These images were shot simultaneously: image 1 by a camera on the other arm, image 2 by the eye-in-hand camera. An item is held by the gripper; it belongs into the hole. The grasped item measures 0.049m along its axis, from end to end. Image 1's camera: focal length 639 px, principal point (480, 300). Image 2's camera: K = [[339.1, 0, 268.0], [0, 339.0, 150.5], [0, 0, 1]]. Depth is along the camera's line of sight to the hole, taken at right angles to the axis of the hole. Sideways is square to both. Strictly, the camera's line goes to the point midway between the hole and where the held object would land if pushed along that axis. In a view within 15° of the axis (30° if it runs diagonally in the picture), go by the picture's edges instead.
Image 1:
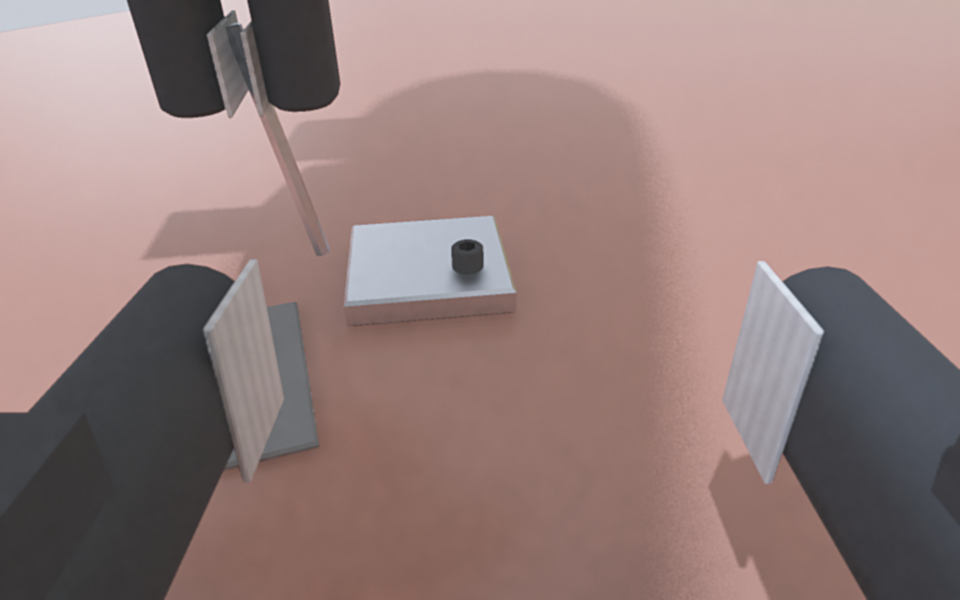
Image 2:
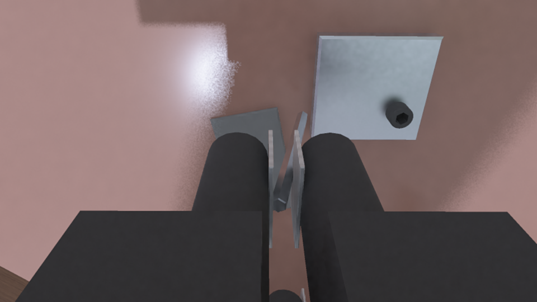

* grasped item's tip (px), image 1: (323, 253)
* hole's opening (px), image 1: (467, 246)
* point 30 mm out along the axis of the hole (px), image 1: (462, 116)
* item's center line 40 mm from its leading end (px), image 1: (251, 72)
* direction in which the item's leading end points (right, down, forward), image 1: [0.21, 0.82, 0.53]
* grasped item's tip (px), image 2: (302, 115)
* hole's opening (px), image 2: (402, 118)
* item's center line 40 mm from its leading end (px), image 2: (284, 182)
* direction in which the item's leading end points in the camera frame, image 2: [0.18, -0.45, 0.88]
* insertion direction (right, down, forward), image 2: [0.00, -0.51, 0.86]
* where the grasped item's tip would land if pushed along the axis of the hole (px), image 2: (302, 115)
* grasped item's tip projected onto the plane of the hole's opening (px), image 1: (323, 254)
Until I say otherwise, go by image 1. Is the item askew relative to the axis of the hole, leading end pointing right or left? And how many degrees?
right, 11°
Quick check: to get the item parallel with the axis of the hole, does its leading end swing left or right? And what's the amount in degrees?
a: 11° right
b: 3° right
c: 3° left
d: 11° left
d
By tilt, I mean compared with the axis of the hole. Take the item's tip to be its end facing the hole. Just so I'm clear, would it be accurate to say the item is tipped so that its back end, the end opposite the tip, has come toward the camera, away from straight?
No
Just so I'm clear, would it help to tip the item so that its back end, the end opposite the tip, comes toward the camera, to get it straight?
Yes
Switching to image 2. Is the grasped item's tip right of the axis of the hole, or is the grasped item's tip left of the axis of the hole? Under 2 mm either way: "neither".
left
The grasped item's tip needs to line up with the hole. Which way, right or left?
right
